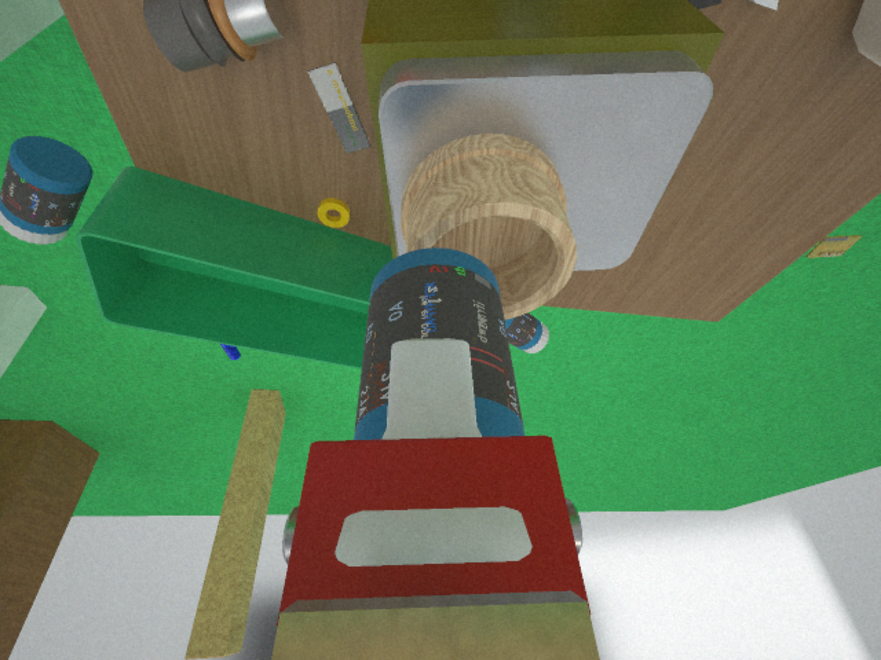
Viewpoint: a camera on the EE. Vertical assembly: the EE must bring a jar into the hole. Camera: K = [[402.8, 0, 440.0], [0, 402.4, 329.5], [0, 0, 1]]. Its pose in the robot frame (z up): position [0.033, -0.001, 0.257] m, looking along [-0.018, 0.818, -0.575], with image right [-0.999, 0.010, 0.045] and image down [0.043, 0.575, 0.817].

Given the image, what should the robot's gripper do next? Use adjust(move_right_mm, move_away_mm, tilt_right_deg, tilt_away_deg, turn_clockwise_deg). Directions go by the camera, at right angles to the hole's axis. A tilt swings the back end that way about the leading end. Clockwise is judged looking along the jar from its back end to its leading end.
adjust(18.4, 16.6, 0, 5, 0)

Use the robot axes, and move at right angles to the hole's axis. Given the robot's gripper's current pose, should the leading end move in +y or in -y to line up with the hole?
+y

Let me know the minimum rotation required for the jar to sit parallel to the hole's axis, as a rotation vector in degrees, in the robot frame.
[-5, -1, 0]

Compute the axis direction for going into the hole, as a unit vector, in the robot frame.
[0.00, 0.00, -1.00]

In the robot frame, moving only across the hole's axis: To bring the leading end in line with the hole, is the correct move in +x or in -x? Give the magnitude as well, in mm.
-x, 20.2 mm

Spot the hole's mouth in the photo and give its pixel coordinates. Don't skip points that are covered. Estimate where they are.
[490, 273]

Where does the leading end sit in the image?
[435, 293]

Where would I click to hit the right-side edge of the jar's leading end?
[491, 287]

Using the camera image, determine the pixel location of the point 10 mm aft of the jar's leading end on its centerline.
[435, 319]

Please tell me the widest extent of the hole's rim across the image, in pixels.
136 px

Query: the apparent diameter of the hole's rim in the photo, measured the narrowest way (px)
91 px

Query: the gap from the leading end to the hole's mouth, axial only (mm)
20.5 mm

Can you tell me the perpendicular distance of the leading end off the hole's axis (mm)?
24.8 mm
